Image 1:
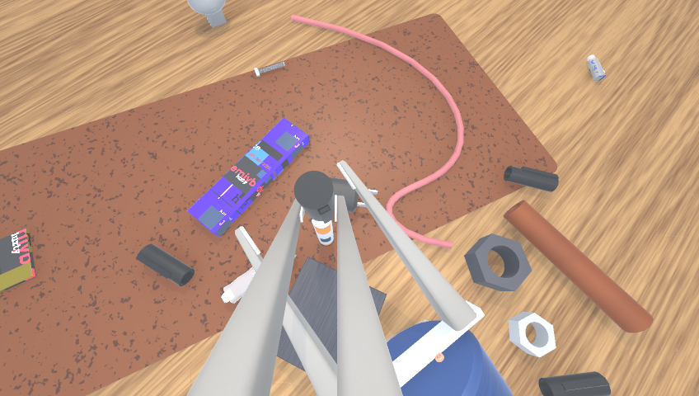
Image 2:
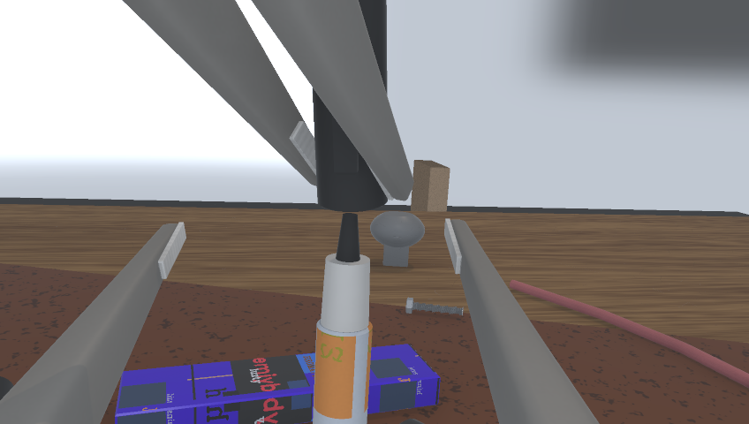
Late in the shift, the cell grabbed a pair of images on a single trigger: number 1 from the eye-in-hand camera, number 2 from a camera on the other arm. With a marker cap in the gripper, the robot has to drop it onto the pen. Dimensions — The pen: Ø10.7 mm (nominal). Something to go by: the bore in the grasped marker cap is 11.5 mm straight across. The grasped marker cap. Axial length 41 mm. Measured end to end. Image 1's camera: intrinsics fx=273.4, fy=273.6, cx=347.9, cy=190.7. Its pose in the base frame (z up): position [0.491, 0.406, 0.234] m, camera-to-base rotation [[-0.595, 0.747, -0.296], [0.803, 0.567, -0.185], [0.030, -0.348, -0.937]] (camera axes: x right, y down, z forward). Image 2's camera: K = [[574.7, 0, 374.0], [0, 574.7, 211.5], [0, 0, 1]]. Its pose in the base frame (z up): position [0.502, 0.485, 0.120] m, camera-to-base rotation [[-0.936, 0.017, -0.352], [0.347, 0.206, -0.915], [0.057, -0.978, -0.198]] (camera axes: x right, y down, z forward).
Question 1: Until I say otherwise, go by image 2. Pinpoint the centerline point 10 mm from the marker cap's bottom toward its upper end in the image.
(351,154)

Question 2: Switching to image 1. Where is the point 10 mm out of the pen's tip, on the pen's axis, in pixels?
(316,200)

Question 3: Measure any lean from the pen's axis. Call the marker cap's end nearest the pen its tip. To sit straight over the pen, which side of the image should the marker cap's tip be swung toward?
Left

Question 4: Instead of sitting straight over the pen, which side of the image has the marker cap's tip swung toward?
Right

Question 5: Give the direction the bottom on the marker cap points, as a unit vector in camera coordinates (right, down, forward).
[-0.03, 0.22, 0.98]

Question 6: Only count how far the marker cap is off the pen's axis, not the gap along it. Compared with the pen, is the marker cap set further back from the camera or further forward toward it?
Further forward

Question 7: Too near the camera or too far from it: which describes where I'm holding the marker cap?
Too near the camera.

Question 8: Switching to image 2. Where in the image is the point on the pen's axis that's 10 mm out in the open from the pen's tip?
(352,167)

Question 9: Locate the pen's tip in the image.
(350,214)

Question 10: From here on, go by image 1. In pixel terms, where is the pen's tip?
(318,206)

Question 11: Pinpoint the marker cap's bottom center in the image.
(320,207)

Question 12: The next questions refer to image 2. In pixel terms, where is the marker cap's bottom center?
(352,201)

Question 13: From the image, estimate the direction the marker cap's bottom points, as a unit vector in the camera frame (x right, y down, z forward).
[0.01, 0.95, 0.31]

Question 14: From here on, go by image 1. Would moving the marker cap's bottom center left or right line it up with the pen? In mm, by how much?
left, 1 mm

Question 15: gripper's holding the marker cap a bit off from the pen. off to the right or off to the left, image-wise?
to the right

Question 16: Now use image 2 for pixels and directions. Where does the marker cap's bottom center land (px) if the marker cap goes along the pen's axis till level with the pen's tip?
(352,216)

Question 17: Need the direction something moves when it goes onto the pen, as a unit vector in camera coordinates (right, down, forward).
[-0.06, 0.98, 0.20]

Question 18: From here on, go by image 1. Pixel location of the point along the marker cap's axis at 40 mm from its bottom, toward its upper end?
(313,190)

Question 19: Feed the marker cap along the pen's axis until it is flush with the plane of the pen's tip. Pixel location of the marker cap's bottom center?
(321,208)

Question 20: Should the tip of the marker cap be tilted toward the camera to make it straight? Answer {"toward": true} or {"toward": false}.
{"toward": true}

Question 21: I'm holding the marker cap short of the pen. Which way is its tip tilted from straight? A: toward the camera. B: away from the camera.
B

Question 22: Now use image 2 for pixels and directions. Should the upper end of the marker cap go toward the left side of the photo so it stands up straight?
No

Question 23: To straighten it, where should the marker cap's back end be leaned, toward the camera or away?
It should be leaned away from the camera.
